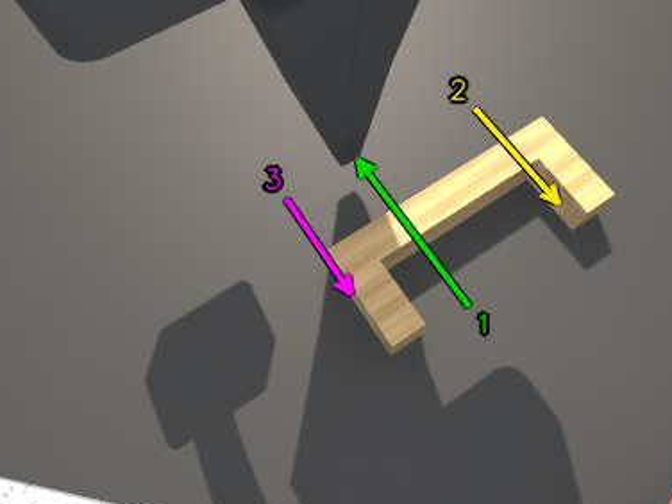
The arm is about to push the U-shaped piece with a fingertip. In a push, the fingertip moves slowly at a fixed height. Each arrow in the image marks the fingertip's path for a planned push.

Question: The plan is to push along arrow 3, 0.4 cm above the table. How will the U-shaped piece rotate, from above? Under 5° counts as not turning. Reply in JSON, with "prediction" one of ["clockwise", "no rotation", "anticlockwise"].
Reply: {"prediction": "anticlockwise"}

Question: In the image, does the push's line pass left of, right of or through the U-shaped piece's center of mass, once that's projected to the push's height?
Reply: Left of it

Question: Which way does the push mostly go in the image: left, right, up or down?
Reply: down

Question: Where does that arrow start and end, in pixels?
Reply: From (287, 200) to (350, 292)
